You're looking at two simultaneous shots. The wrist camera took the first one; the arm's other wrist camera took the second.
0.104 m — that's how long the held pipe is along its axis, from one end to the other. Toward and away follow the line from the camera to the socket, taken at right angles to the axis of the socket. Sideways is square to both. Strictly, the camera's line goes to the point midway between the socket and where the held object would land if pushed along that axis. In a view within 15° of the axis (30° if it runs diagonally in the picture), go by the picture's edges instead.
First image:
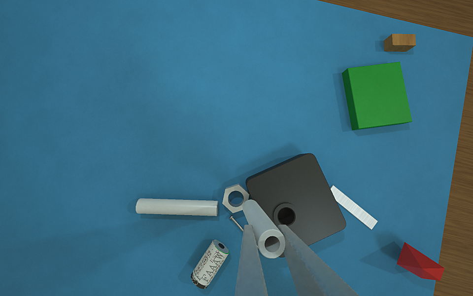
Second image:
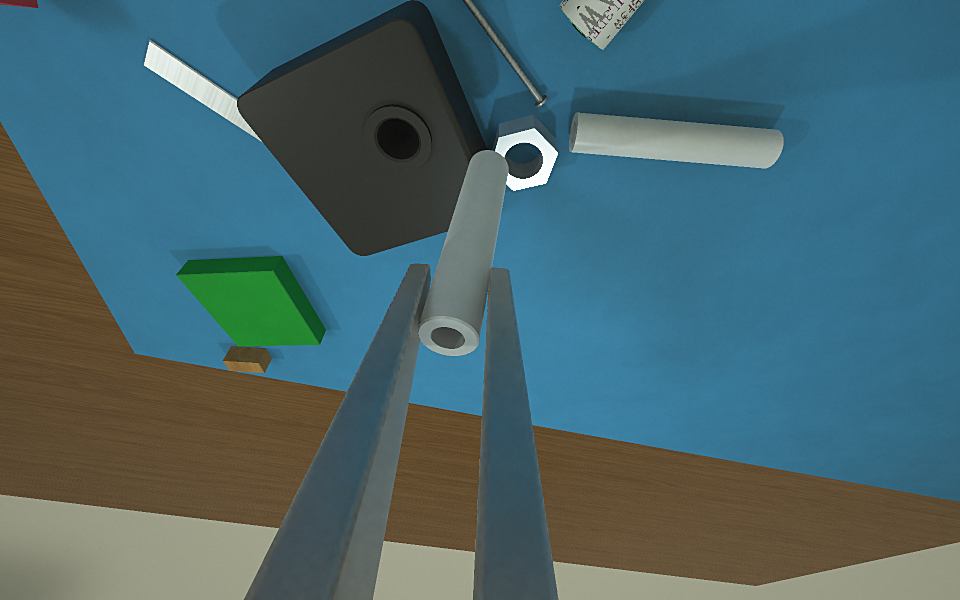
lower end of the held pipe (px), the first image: (250, 207)
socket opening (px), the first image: (286, 216)
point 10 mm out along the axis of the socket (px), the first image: (288, 219)
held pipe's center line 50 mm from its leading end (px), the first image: (258, 220)
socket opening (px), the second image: (397, 140)
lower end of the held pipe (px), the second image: (488, 168)
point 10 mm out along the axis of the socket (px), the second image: (393, 151)
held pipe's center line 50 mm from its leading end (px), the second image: (473, 231)
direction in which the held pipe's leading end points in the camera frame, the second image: [0.13, -0.71, 0.70]
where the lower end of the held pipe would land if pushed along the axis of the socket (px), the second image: (488, 166)
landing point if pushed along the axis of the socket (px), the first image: (250, 207)

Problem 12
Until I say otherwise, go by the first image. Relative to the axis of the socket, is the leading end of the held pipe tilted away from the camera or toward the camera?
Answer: toward

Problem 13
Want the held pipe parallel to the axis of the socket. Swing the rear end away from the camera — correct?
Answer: no
